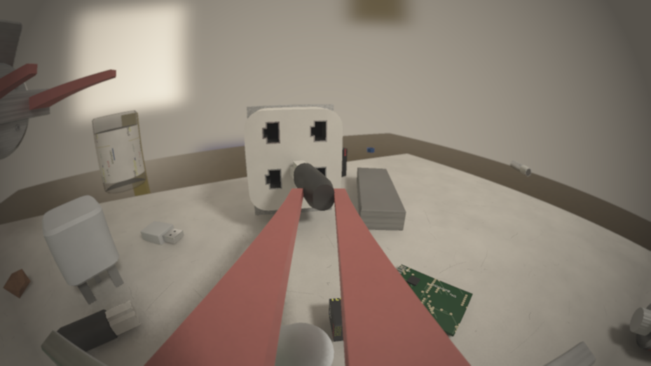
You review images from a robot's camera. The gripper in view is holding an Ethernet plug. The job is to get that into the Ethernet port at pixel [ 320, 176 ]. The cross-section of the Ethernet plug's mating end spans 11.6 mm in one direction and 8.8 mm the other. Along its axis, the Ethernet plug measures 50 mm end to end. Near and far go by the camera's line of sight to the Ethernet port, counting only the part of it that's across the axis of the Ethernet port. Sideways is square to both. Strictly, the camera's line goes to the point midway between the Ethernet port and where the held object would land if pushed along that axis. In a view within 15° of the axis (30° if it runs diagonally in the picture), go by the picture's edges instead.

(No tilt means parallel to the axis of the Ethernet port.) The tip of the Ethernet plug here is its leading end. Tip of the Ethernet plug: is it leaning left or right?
Left.
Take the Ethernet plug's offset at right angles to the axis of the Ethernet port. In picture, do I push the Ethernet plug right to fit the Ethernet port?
Yes
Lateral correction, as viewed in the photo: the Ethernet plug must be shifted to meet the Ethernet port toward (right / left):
Right
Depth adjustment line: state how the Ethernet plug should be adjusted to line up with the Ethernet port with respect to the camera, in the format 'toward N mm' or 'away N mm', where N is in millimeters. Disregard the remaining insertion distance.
away 10.7 mm
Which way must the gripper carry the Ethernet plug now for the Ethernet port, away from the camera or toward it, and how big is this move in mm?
Away from the camera, 10.7 mm.
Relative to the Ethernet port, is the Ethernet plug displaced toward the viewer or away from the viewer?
Toward the viewer
